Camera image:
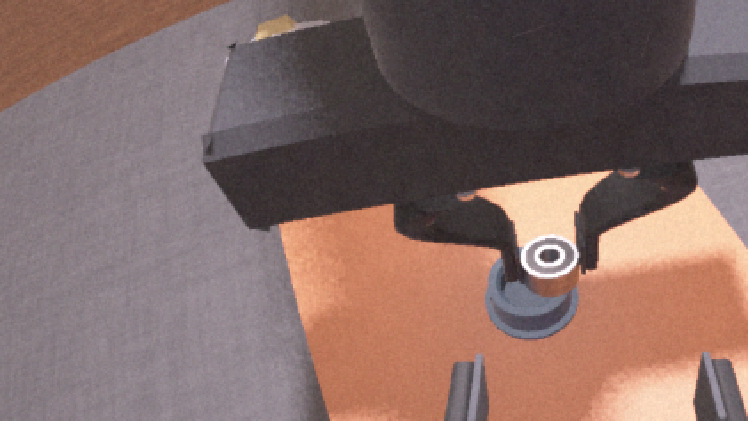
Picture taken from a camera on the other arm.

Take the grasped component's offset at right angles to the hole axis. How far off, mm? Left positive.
-7 mm
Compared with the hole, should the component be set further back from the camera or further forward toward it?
Further back
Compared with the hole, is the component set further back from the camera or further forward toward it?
Further forward
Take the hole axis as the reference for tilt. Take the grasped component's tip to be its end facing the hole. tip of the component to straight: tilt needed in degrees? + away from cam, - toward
+9°
